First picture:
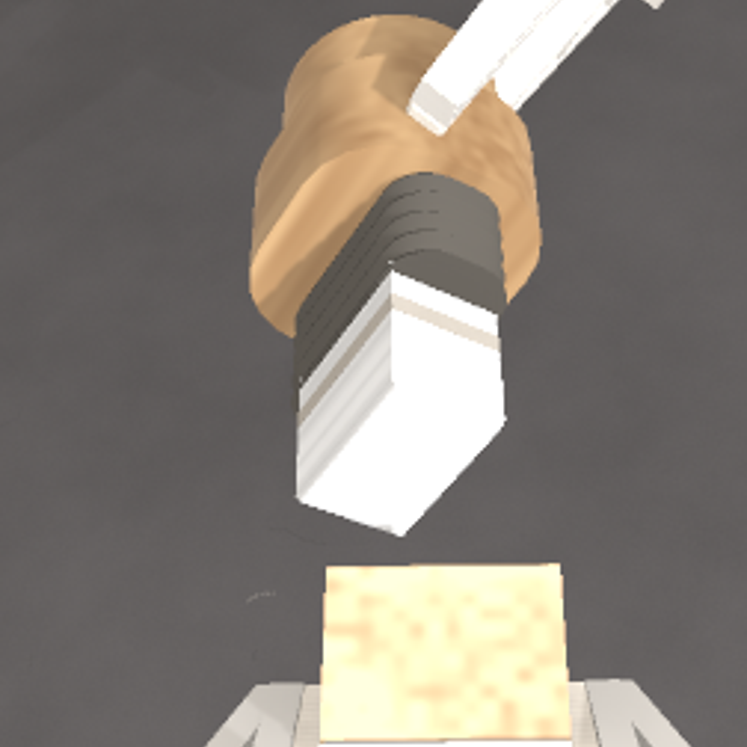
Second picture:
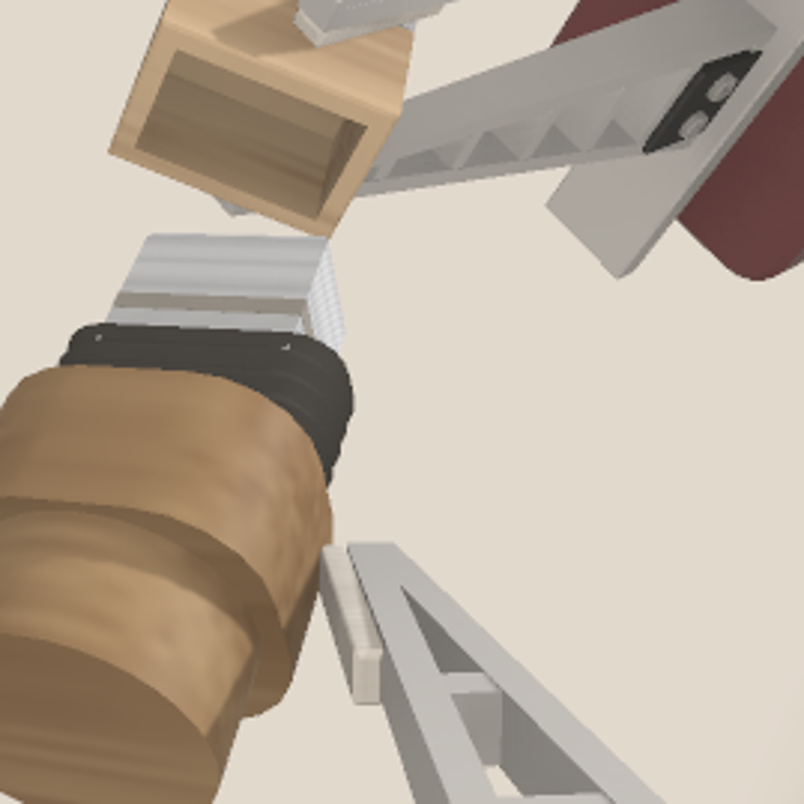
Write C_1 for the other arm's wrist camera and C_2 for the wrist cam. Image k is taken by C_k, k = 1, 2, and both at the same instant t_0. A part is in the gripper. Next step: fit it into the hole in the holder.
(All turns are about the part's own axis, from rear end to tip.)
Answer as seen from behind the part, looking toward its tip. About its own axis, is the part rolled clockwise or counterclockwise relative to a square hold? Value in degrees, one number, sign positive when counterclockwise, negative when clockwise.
12.5

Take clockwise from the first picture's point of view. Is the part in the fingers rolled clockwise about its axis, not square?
Yes

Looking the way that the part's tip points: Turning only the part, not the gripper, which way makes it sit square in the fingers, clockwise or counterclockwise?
Clockwise
